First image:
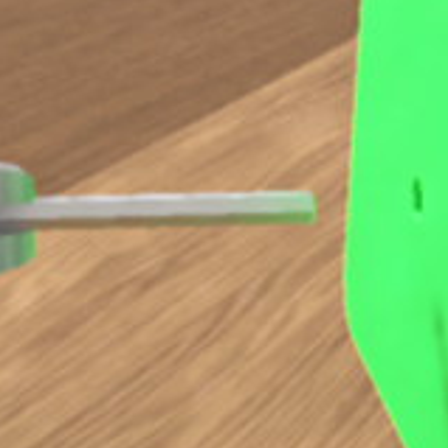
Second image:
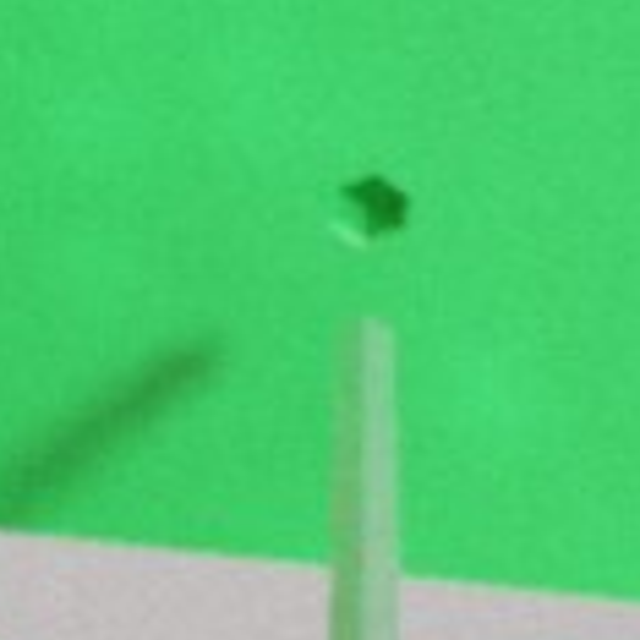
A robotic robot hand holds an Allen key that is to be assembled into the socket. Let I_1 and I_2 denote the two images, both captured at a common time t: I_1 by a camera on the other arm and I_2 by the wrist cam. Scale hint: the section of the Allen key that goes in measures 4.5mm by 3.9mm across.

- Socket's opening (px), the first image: (416, 198)
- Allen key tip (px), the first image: (312, 207)
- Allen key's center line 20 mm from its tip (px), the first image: (162, 211)
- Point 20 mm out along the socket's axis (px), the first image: (269, 202)
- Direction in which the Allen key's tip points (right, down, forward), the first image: [1.00, -0.03, 0.09]
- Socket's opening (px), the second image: (369, 211)
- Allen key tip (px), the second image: (364, 341)
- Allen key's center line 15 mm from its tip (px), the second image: (364, 476)
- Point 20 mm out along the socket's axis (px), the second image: (370, 365)
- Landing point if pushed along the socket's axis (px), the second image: (364, 231)
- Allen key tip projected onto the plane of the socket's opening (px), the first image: (419, 204)
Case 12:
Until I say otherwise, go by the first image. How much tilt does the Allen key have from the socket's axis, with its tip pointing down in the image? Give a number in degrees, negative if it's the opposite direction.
0
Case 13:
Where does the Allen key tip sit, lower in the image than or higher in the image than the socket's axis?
Lower
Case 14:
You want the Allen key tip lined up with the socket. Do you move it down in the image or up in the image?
Up
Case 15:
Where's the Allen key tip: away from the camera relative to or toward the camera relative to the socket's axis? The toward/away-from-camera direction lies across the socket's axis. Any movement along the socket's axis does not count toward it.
Toward
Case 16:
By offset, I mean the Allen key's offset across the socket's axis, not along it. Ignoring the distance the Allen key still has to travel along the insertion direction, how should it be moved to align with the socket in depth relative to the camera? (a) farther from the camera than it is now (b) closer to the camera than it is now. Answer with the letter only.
a
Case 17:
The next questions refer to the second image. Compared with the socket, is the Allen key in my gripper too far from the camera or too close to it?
It's too far from the camera.
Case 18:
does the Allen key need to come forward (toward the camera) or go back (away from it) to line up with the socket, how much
forward, 1.7 mm
